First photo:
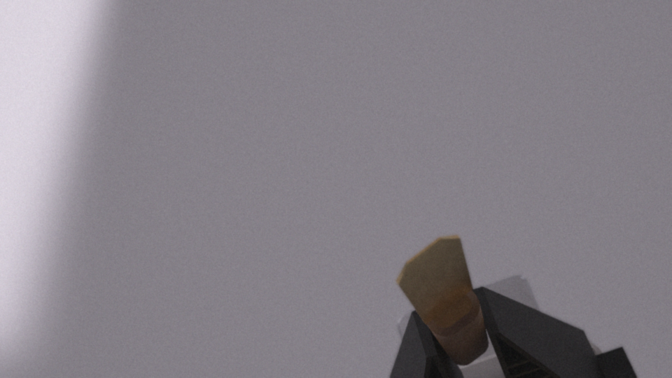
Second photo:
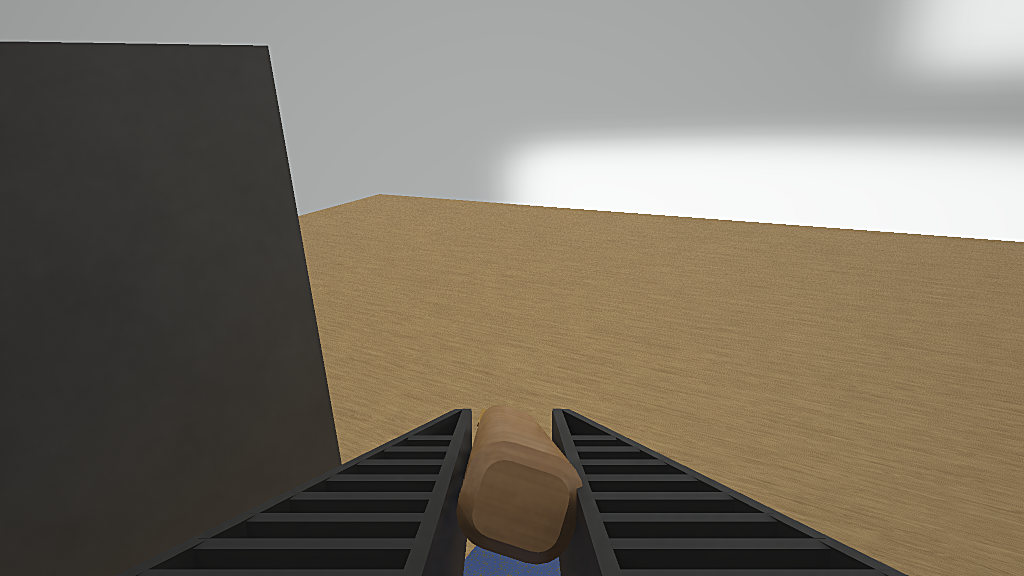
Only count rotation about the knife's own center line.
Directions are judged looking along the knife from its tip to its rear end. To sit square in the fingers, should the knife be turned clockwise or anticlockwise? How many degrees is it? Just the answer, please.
clockwise, 17.8°
